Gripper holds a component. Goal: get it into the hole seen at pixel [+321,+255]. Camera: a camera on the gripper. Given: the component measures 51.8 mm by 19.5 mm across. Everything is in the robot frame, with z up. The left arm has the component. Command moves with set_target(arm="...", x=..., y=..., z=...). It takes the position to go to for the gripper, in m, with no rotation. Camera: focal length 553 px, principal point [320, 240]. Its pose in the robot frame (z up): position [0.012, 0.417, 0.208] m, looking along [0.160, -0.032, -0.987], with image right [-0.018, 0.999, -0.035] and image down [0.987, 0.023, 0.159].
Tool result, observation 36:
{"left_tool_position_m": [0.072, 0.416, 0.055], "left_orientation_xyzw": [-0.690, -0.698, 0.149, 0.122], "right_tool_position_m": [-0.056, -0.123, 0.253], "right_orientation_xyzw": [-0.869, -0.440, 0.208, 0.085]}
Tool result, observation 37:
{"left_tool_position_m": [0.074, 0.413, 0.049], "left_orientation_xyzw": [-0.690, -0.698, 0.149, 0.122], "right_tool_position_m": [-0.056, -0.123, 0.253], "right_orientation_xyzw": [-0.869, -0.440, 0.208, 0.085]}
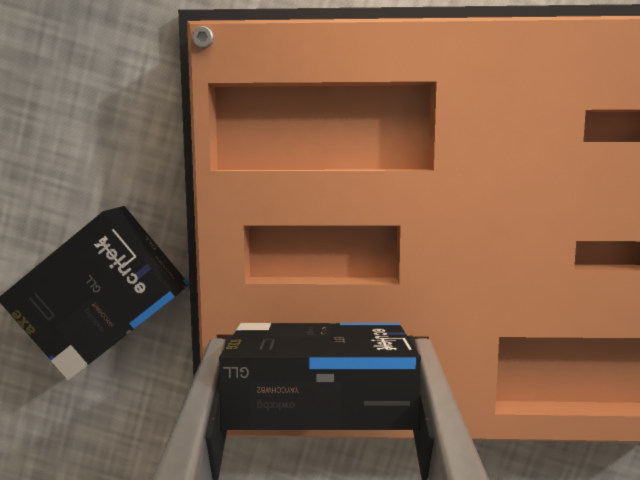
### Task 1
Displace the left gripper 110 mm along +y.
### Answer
set_target(arm="left", x=0.074, y=0.523, z=0.049)

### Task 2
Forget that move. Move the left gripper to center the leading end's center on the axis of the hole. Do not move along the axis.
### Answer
set_target(arm="left", x=0.043, y=0.413, z=0.049)
